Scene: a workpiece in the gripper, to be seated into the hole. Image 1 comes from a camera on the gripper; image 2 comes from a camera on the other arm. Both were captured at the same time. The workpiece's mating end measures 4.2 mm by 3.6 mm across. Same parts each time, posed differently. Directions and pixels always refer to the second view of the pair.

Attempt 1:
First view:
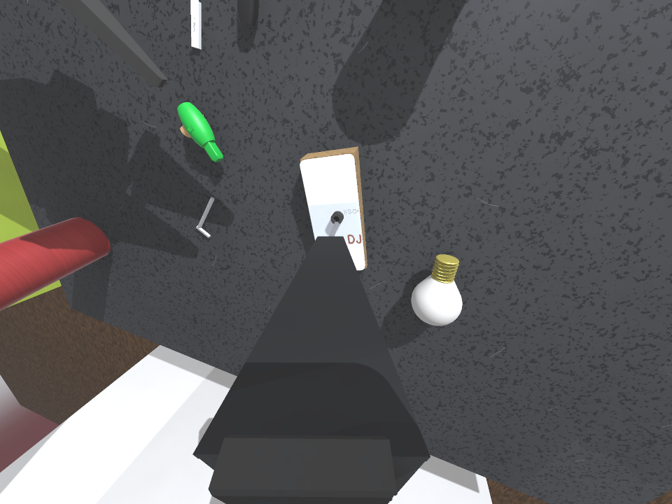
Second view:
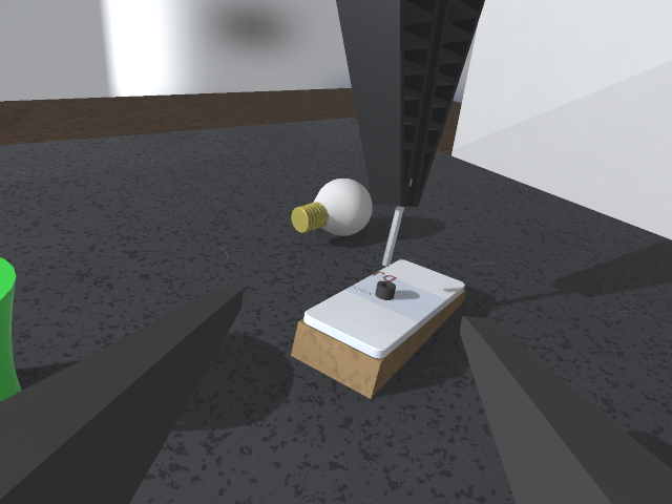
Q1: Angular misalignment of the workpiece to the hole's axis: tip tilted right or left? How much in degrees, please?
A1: left, 2 degrees

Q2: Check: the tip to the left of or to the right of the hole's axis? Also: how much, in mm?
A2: left, 2 mm

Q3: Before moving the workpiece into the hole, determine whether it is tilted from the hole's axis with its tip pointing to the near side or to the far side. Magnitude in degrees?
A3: near side, 7 degrees
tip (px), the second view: [385, 265]
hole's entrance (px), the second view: [386, 284]

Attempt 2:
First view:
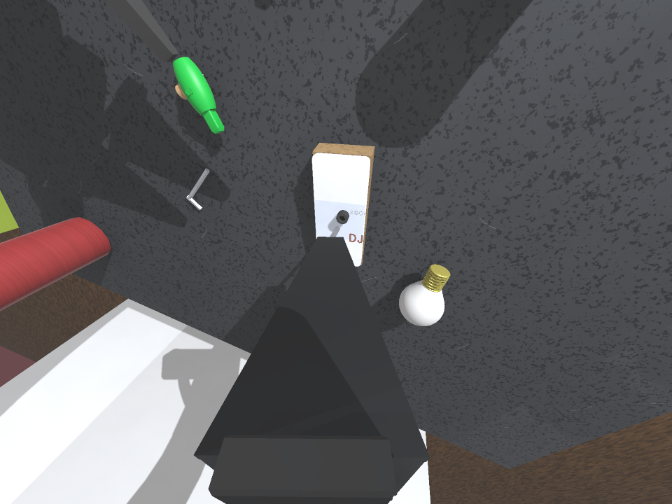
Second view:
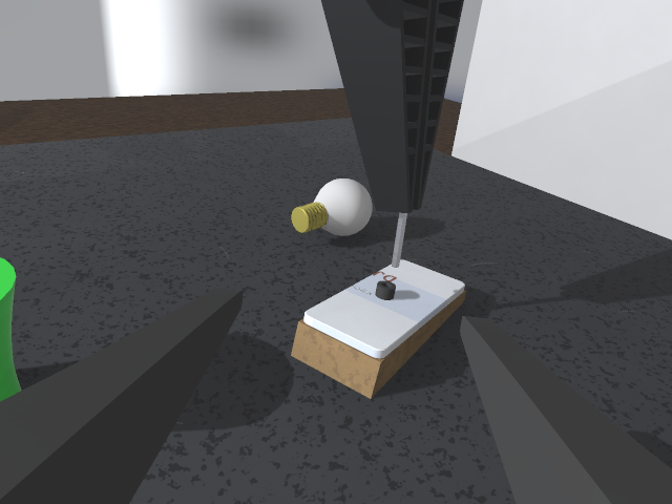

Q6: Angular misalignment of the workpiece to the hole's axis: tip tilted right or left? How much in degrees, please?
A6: right, 3 degrees

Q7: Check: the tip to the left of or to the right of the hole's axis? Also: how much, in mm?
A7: right, 2 mm

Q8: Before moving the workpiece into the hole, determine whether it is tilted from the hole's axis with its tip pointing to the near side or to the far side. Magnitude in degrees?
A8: far side, 7 degrees
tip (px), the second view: [395, 266]
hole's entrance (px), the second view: [386, 284]

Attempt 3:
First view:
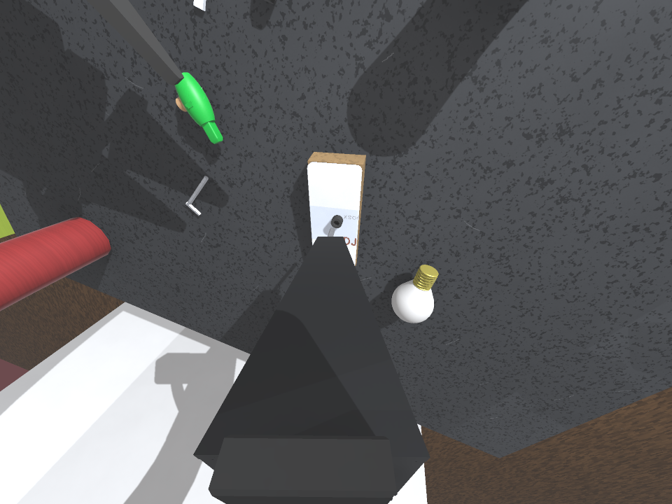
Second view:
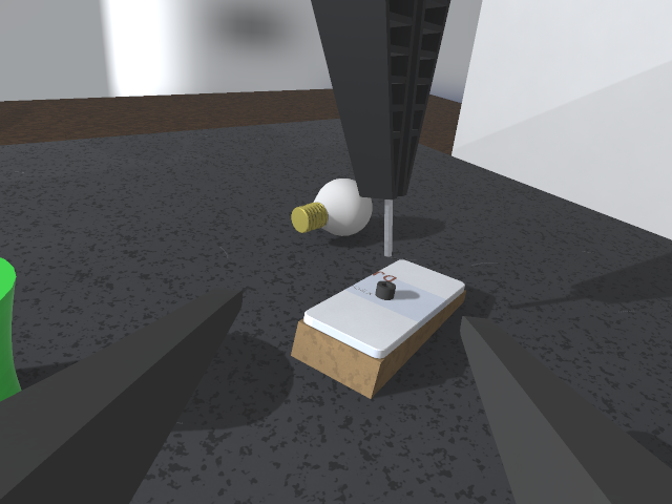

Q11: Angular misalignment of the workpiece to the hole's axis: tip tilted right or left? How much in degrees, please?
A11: right, 9 degrees

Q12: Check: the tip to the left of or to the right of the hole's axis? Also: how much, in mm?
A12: left, 2 mm

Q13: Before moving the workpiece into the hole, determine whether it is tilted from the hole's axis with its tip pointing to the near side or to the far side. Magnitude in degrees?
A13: far side, 6 degrees
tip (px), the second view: [387, 255]
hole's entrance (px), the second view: [386, 284]

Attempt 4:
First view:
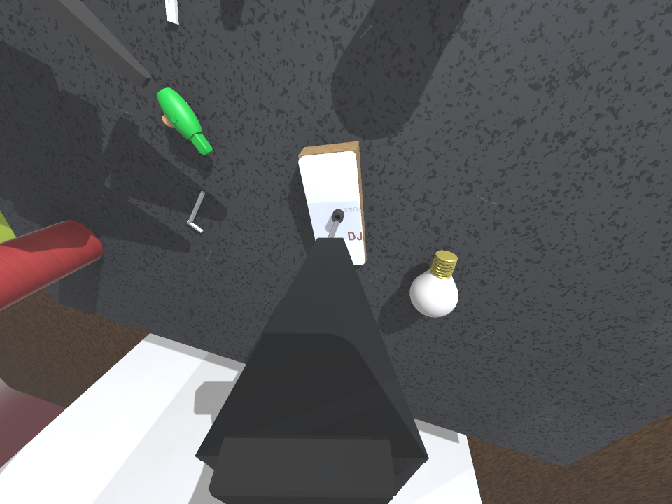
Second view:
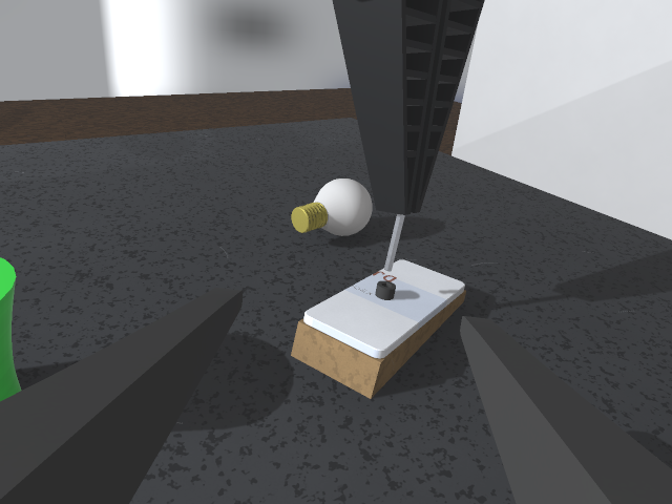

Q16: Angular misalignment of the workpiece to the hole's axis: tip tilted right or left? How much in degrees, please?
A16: left, 2 degrees

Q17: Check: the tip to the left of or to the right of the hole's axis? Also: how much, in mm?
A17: left, 1 mm

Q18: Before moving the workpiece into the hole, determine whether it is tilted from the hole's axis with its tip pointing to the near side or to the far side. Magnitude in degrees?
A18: 0 degrees
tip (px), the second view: [387, 269]
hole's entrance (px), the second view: [386, 284]
